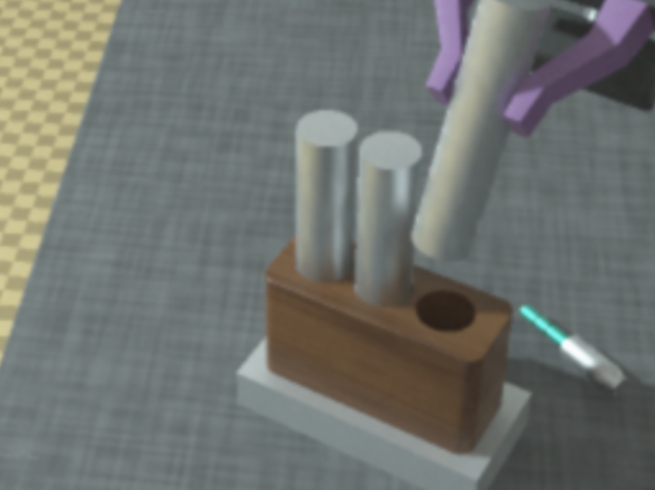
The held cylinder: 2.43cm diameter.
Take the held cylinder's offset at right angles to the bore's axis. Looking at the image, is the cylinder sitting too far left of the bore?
Yes
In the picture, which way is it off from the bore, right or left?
left
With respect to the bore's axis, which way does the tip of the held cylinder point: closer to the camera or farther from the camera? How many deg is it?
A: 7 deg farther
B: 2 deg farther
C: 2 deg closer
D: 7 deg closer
D
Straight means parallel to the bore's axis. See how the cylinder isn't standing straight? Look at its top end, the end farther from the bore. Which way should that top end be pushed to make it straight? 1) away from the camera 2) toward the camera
2
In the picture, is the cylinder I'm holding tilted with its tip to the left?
Yes
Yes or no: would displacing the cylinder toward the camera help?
No
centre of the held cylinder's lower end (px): (442, 242)
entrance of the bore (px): (445, 311)
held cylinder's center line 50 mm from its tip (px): (473, 138)
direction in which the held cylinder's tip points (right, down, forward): [-0.13, 0.84, 0.53]
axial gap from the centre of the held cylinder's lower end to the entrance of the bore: 47.0 mm
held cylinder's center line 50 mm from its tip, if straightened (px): (450, 143)
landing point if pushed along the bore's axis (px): (435, 326)
